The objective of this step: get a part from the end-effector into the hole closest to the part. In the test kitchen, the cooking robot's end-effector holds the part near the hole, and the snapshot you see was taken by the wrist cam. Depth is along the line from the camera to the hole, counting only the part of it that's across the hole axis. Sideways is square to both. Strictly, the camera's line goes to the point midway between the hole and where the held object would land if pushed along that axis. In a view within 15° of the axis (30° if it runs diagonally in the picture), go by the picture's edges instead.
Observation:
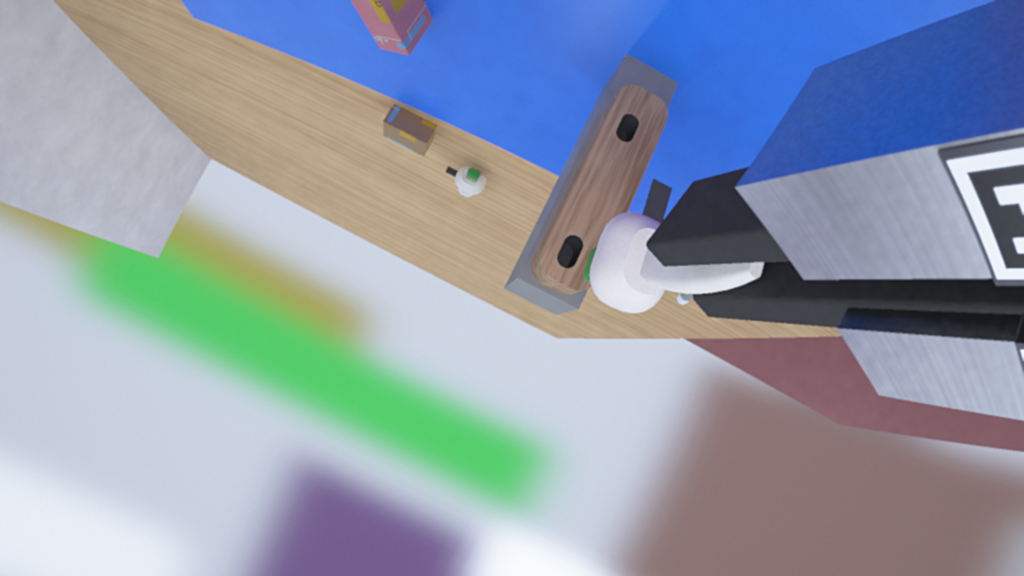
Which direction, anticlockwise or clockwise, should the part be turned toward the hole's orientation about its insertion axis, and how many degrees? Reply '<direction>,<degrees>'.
clockwise,7
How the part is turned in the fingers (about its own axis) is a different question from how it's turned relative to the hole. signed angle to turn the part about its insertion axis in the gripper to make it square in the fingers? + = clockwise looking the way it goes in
+22°
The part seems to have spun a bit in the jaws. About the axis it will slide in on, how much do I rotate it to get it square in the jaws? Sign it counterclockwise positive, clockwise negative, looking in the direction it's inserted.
-22°
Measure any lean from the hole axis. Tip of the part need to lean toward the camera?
No
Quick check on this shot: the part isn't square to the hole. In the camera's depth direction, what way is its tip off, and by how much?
Toward the camera, 5°
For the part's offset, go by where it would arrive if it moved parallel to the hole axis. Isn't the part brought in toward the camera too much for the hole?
Yes
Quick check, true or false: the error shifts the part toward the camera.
True
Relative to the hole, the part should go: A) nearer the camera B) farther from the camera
B
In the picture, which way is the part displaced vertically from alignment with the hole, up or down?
Down
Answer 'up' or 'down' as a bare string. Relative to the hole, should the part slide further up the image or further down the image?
up
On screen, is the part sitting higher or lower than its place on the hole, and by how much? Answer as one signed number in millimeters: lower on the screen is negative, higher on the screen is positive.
-7.3 mm
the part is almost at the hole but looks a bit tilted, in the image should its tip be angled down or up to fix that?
its tip should be angled down.
